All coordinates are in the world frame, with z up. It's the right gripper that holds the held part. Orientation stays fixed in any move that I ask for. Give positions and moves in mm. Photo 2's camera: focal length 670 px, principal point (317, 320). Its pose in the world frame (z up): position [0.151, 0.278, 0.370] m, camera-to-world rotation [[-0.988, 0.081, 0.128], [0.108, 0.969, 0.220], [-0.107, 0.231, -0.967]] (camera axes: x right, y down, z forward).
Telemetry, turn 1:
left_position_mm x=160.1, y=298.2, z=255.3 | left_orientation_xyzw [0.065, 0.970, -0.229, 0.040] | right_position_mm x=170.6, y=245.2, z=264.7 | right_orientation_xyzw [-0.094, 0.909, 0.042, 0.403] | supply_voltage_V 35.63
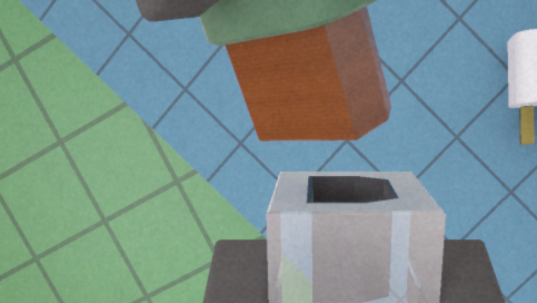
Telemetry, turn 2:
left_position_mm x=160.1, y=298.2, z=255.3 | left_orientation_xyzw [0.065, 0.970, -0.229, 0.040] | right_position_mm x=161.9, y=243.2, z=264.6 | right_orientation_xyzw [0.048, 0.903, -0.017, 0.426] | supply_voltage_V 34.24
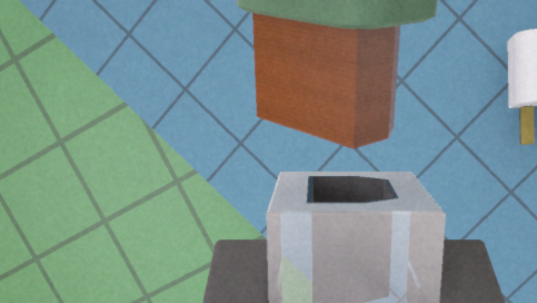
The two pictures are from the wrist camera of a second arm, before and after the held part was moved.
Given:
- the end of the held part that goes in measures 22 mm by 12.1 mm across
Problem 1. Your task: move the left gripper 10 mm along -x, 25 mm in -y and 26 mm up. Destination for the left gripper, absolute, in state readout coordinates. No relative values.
x=150.1, y=273.2, z=281.3
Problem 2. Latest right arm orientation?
[0.048, 0.903, -0.017, 0.426]
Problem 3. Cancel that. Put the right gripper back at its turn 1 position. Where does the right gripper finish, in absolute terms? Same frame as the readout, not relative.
x=170.6, y=245.2, z=264.7
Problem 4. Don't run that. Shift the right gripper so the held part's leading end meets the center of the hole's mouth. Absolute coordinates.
x=160.0, y=253.2, z=261.6
